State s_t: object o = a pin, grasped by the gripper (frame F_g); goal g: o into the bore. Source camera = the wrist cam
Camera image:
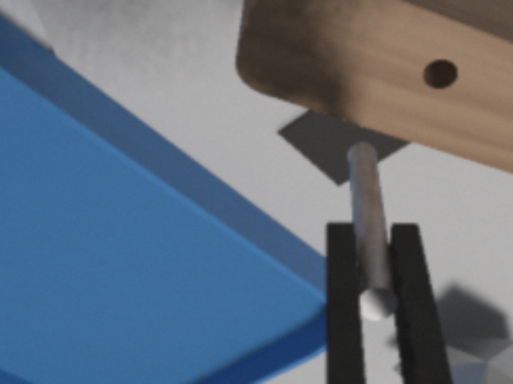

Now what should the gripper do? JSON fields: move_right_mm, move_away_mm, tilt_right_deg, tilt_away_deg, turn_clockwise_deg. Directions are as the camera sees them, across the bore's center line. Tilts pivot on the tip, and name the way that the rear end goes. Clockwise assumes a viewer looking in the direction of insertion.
{"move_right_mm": 18.4, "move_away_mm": -17.6, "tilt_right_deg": -3, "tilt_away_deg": 18, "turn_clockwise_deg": 0}
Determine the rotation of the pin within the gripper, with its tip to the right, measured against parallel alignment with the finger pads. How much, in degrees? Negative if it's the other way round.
0
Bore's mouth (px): (440, 74)
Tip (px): (362, 155)
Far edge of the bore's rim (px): (440, 89)
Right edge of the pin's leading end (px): (376, 154)
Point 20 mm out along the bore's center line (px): (448, 136)
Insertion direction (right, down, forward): [-0.03, -0.78, 0.62]
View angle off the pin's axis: 23 degrees
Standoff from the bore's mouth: 3.8 mm
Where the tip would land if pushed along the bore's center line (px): (361, 144)
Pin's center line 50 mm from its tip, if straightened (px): (366, 335)
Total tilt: 19 degrees
